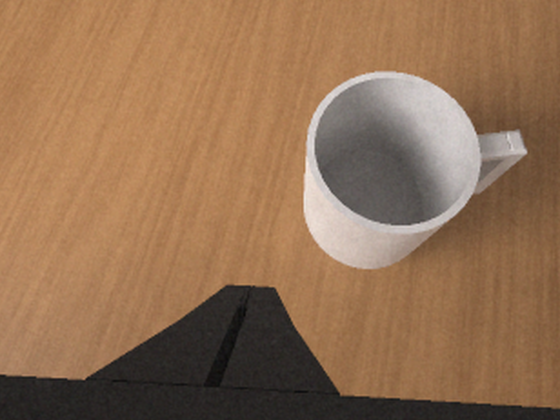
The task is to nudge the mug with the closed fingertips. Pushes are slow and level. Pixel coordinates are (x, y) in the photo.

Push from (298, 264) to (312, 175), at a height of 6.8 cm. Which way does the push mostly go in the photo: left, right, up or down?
up

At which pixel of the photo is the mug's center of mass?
(385, 183)

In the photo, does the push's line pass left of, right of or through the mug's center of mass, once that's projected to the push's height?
Left of it

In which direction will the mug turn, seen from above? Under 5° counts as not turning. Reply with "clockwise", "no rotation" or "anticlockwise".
clockwise
